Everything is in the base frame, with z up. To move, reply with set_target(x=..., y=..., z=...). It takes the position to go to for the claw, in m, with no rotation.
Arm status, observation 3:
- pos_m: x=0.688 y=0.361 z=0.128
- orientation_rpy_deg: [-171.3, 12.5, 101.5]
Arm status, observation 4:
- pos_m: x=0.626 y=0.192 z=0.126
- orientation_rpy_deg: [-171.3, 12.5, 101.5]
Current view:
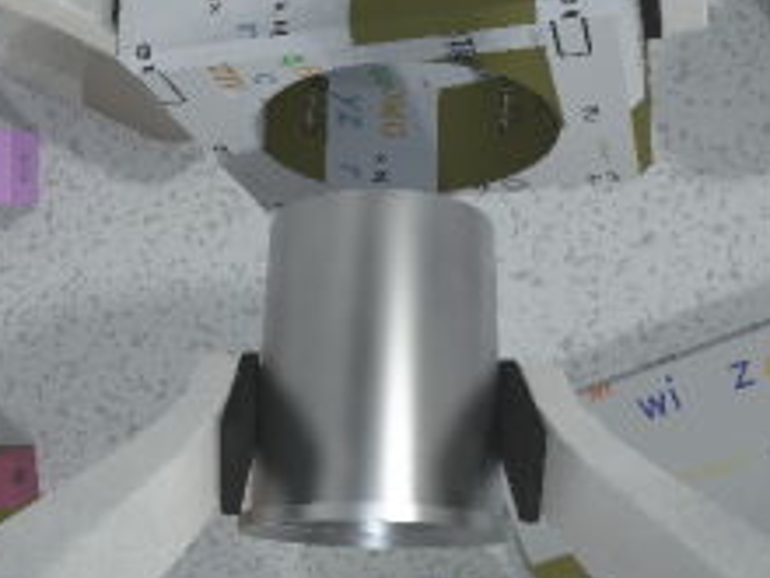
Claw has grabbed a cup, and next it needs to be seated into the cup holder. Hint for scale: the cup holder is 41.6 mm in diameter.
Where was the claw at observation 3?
x=0.688 y=0.361 z=0.128
